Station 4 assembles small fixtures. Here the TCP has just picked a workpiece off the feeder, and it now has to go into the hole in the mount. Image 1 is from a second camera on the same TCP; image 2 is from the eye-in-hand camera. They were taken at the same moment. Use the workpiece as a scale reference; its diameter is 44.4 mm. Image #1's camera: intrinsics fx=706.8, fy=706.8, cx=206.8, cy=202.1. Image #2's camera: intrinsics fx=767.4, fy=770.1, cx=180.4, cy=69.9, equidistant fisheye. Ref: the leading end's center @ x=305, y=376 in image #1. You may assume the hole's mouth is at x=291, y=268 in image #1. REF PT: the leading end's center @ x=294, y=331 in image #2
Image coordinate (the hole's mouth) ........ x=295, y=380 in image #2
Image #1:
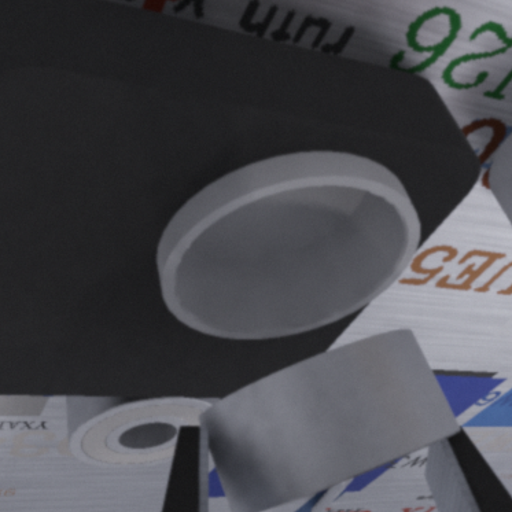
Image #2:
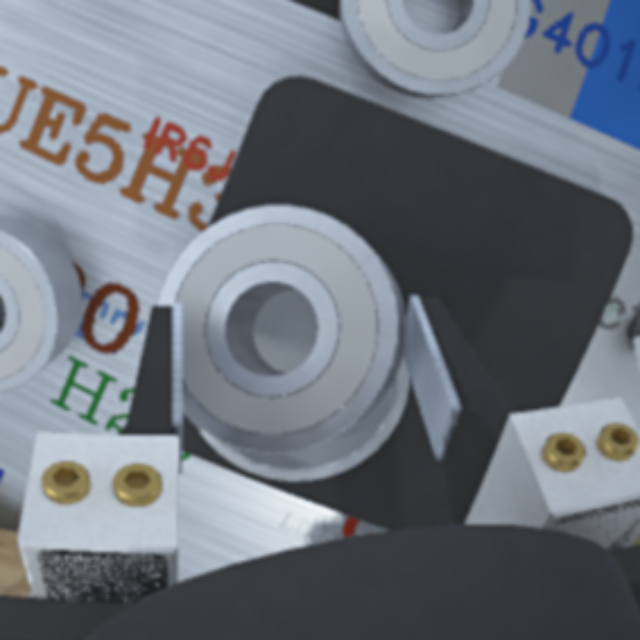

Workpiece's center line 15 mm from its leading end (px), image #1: x=337, y=453
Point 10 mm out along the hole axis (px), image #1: x=306, y=312
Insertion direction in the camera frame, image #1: [-0.18, -0.74, 0.65]
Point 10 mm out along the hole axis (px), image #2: x=293, y=396
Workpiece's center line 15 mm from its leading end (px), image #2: x=276, y=329
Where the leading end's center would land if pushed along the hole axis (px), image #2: x=297, y=313
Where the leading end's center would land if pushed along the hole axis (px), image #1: x=285, y=312

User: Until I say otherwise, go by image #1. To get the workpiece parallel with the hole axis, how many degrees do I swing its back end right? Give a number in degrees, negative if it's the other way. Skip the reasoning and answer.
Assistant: -6

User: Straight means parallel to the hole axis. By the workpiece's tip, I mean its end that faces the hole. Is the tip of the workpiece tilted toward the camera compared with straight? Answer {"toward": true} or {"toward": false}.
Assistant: {"toward": true}

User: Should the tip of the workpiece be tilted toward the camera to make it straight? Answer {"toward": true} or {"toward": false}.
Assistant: {"toward": false}

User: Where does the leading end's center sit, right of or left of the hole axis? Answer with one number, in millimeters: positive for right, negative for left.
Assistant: -3.8

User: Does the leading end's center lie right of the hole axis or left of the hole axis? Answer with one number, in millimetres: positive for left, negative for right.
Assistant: 3.8

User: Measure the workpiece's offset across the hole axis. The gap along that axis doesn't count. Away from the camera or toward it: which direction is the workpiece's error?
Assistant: Away from the camera.

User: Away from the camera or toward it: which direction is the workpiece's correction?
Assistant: Toward the camera.

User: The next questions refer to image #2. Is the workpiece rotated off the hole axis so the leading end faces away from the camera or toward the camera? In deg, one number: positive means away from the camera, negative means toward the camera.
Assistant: 16

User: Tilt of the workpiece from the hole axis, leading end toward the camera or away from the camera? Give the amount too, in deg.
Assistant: Away, 16°

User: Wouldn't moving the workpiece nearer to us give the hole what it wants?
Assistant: No

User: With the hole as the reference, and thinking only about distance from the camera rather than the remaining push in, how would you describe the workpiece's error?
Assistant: Closer to the camera than the target
